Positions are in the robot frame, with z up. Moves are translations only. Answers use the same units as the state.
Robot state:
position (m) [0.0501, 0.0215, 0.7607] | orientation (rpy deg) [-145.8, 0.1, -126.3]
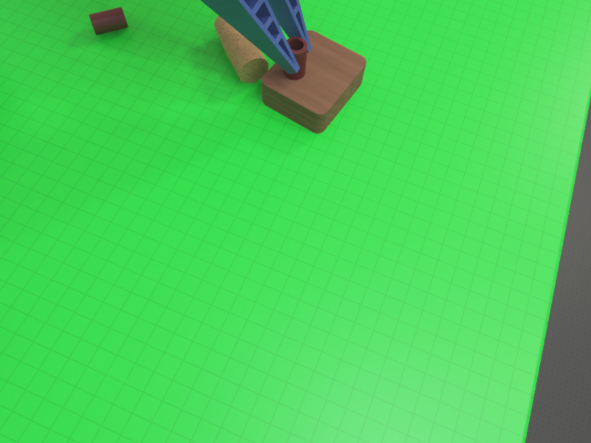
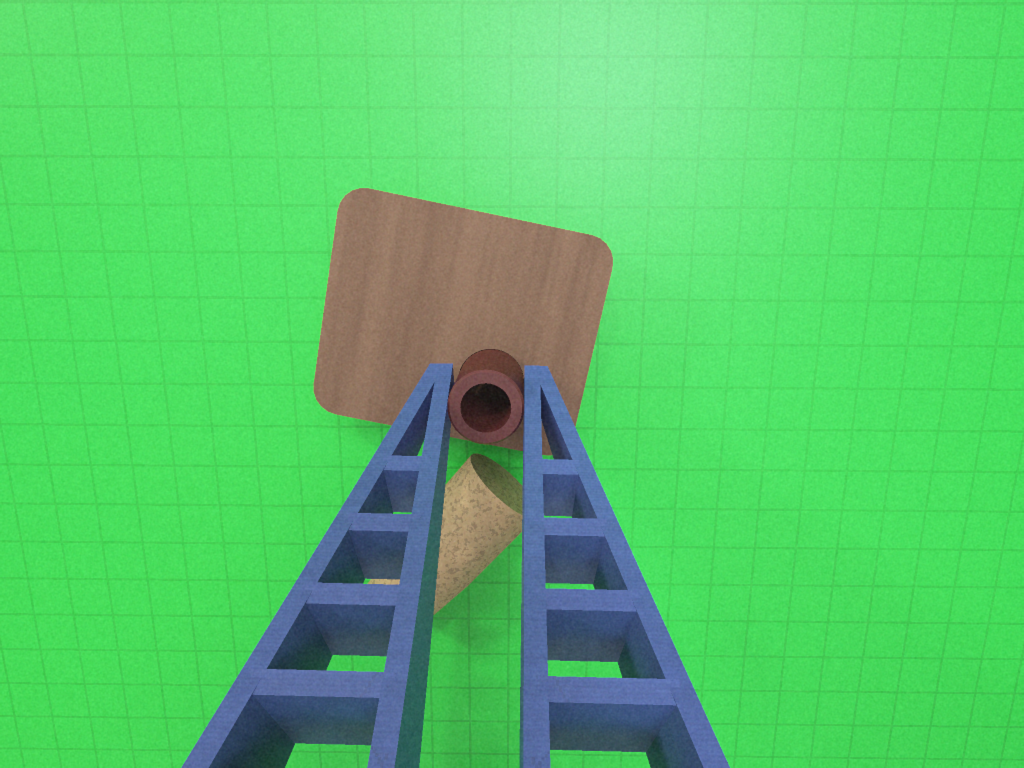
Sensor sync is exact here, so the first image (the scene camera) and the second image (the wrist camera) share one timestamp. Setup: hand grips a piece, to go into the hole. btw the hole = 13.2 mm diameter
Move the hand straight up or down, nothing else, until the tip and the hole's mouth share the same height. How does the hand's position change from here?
[0.0000, 0.0000, -0.0002]

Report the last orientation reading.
[-145.8, 0.1, -126.3]
